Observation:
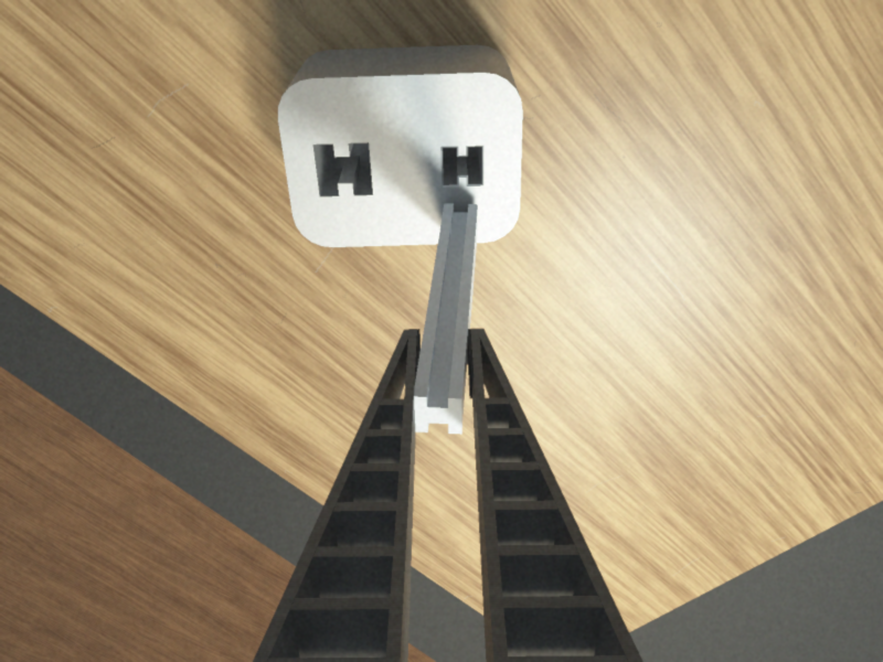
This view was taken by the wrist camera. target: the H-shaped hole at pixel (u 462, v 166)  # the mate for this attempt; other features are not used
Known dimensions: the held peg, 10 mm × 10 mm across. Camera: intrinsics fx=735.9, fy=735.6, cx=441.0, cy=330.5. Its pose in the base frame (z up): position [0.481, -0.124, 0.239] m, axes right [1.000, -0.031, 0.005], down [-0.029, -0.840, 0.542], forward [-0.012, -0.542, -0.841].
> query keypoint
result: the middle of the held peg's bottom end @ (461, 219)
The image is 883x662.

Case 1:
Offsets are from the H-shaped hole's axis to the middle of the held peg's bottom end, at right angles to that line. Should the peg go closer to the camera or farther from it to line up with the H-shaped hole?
Closer

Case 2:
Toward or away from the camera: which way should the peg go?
Toward the camera

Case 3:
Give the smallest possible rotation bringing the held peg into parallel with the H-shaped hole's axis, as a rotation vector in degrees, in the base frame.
[-4, 5, 0]

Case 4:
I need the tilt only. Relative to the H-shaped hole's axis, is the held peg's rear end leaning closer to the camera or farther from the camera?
Farther

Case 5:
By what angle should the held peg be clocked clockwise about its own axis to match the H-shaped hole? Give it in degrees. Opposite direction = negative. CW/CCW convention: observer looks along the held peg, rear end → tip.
-1

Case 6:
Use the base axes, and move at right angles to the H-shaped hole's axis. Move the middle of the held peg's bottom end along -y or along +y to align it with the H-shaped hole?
+y

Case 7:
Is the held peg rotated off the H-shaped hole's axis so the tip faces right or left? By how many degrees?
Right, 5 degrees

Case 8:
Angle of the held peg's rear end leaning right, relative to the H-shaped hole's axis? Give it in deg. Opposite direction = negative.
-5

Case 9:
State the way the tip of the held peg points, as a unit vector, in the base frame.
[0.09, 0.07, -0.99]
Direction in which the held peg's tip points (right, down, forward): [0.08, -0.60, 0.79]
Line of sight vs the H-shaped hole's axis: 20 degrees
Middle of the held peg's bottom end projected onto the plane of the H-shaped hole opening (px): (460, 216)
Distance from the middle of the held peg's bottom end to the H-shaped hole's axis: 15.6 mm
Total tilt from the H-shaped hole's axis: 7 degrees
